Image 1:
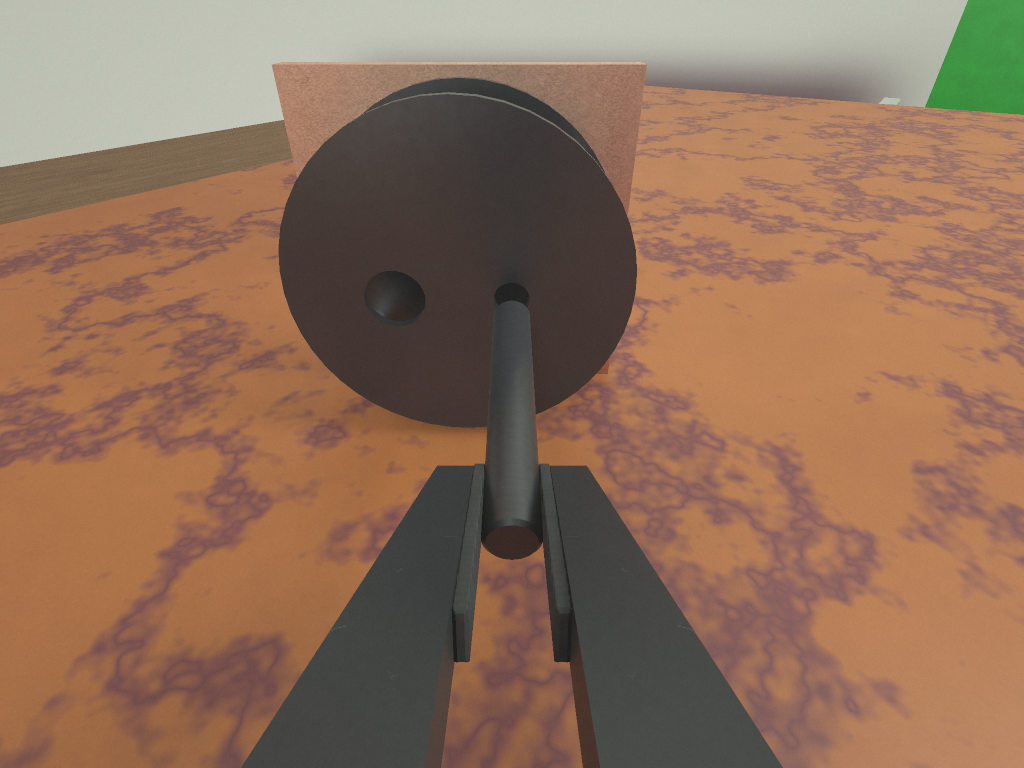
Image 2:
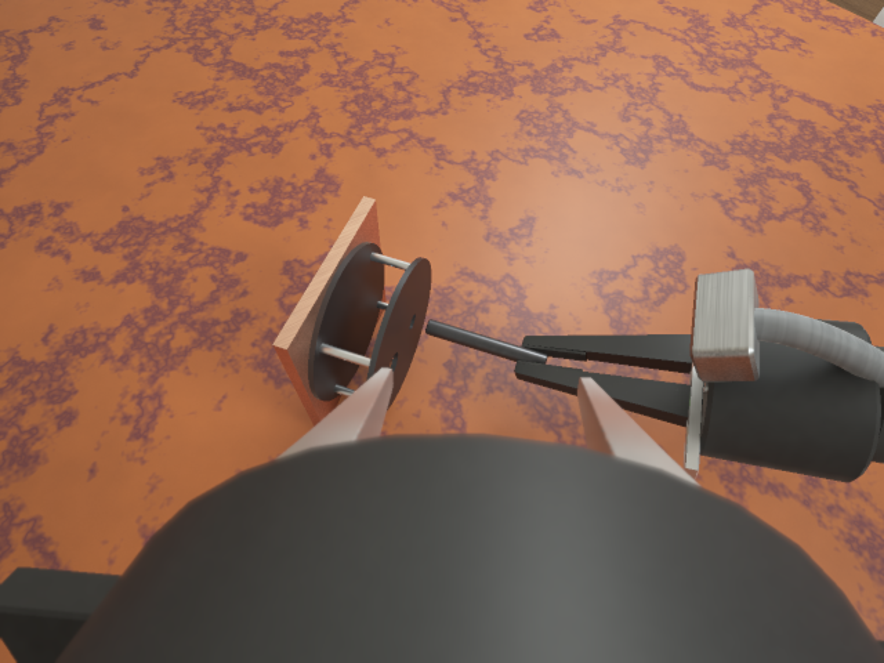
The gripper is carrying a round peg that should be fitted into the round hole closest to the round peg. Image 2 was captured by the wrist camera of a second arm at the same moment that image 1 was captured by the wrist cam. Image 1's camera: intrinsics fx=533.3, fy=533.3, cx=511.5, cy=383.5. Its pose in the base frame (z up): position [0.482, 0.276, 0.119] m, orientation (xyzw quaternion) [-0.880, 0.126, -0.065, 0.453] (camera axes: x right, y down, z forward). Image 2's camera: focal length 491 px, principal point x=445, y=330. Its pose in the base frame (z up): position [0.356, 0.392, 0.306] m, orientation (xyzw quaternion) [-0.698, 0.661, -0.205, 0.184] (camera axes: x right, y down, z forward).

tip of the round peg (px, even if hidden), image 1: x=511, y=315
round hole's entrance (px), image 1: x=511, y=299
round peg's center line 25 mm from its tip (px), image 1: x=511, y=367
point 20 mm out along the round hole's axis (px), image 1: x=511, y=334
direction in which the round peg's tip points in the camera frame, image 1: [0.00, -0.58, 0.81]
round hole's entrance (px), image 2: x=412, y=321
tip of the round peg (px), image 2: x=427, y=326
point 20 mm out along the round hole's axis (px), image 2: x=443, y=331
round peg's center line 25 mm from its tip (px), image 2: x=466, y=338
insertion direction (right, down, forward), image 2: [-0.95, -0.29, 0.13]
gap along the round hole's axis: 10 mm
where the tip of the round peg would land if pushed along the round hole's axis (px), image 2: x=412, y=321
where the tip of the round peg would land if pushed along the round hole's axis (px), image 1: x=511, y=299
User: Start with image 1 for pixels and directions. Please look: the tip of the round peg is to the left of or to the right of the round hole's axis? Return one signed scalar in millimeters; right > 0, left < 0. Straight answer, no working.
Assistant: 0
